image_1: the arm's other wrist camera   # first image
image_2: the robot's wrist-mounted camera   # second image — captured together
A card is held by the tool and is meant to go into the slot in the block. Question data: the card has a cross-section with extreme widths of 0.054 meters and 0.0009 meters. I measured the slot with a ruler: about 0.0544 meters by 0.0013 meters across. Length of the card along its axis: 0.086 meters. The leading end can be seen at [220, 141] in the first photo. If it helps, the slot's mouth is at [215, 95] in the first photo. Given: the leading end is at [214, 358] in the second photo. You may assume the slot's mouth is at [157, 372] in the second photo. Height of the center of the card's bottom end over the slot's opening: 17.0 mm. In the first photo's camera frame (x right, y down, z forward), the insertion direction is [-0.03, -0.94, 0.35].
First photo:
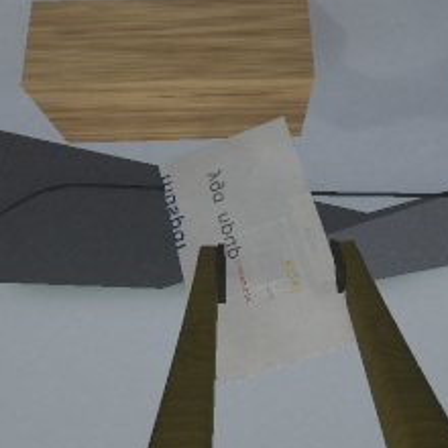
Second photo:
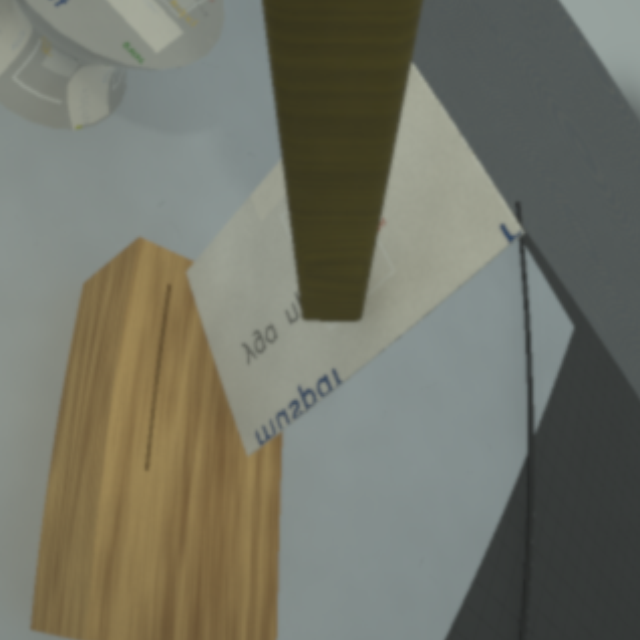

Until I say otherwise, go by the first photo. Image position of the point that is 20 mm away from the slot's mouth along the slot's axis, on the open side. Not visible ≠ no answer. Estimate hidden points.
[216, 141]
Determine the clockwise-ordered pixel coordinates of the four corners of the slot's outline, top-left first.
[149, 96], [281, 92], [281, 93], [149, 98]
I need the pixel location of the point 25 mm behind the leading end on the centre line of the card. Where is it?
[236, 198]
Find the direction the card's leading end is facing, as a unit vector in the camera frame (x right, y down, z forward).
[-0.26, -0.87, 0.41]
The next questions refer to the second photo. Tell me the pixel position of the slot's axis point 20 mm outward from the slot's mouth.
[198, 351]
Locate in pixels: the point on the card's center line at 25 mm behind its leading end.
[269, 304]
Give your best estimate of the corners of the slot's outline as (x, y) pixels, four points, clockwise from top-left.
[167, 286], [171, 288], [149, 467], [145, 466]
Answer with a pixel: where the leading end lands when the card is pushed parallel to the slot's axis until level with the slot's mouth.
[179, 375]
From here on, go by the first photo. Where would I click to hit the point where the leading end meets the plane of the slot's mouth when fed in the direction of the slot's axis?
[219, 102]
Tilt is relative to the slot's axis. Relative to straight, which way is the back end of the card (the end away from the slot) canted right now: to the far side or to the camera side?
Camera side
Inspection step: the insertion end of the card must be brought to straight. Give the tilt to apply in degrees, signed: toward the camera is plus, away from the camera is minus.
5°
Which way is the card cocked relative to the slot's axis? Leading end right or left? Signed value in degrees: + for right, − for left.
-13
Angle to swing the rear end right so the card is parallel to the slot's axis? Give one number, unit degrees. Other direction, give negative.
-13
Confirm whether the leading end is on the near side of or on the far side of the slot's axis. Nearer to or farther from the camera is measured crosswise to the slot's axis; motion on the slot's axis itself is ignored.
Far side
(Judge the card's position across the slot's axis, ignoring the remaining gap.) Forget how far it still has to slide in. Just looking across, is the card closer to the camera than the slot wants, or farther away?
farther away
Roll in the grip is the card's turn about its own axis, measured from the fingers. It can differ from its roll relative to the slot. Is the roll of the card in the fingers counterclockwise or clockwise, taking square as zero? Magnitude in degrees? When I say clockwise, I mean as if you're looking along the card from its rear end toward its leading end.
17° counterclockwise
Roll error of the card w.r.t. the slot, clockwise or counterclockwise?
Counterclockwise
